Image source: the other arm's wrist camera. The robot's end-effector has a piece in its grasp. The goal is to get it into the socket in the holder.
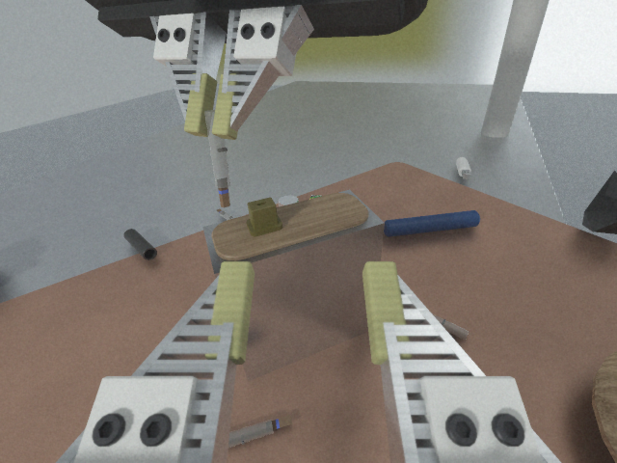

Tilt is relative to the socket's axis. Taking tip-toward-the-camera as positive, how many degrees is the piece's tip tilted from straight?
9 degrees
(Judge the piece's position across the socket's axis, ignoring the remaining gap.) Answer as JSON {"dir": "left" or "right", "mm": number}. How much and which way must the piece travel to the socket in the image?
{"dir": "right", "mm": 16}
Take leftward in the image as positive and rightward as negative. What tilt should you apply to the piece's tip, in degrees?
-4°
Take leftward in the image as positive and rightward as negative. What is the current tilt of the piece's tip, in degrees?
4°
